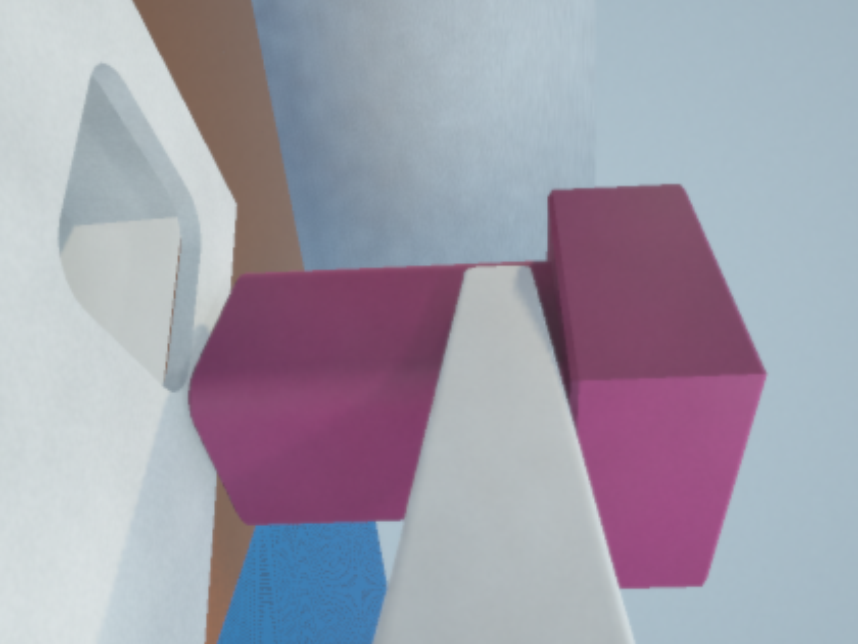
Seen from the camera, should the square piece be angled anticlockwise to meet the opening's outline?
Yes

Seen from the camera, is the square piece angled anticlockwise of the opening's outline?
No

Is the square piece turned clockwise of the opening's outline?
Yes.

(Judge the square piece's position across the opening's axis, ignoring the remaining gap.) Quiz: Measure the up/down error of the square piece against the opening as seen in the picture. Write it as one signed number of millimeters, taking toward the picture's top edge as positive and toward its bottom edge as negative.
-28 mm

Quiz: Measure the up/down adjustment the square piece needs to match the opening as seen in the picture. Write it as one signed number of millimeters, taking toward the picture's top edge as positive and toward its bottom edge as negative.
+28 mm

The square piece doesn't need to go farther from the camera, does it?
No, it doesn't.

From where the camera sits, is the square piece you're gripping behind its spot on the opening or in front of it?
Behind

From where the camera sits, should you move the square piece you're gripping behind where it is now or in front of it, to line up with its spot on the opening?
In front

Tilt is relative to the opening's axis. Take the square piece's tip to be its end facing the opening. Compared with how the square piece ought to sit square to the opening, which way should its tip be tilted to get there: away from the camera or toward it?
Toward it

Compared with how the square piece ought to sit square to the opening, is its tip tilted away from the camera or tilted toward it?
Away from the camera

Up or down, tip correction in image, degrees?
Down 3°

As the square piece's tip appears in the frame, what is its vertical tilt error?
Tip tilted up

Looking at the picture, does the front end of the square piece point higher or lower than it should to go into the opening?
higher
